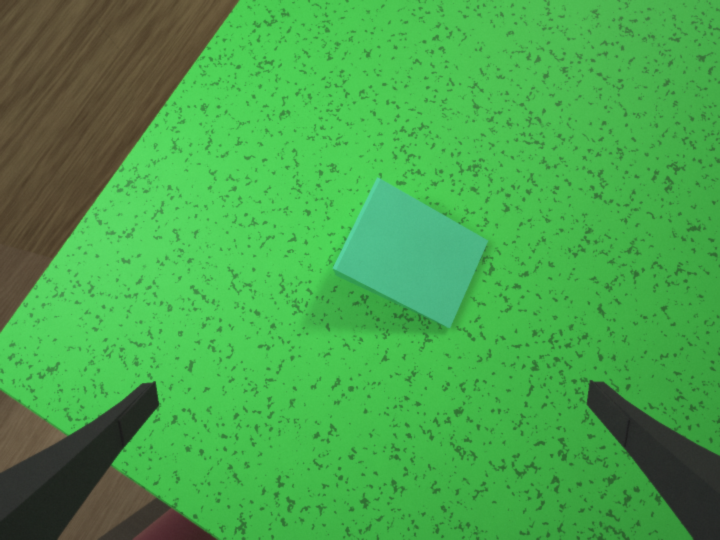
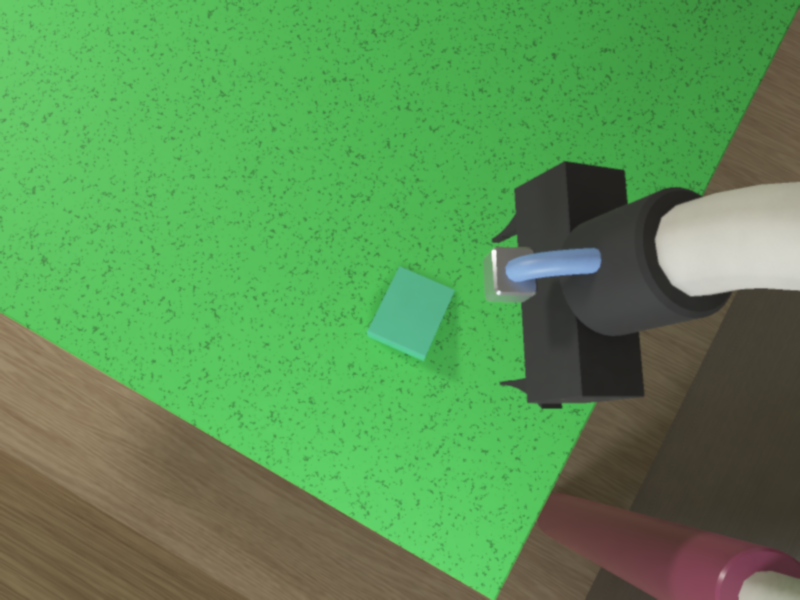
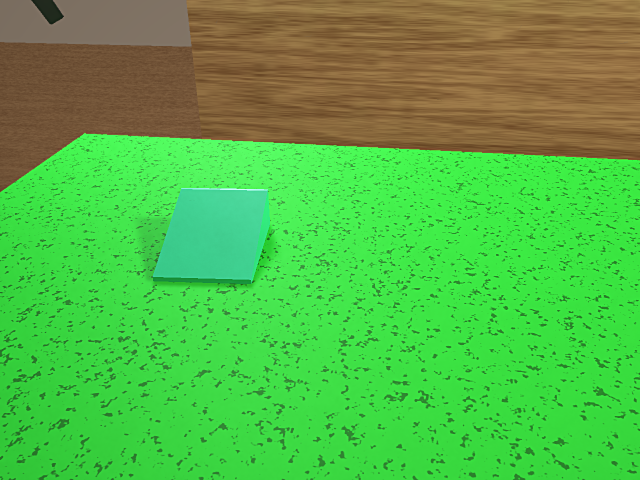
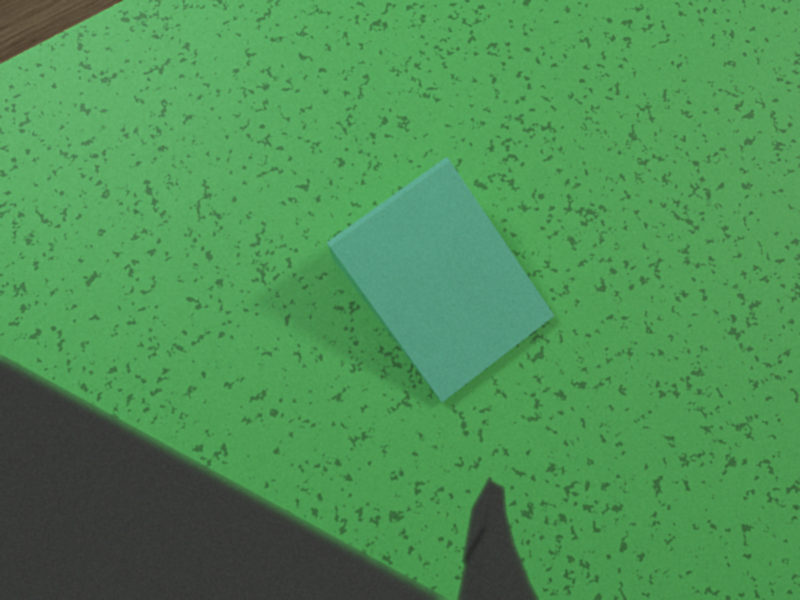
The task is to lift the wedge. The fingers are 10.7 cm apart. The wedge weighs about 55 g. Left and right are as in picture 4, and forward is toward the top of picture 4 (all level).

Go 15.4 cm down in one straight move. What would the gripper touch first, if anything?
The table
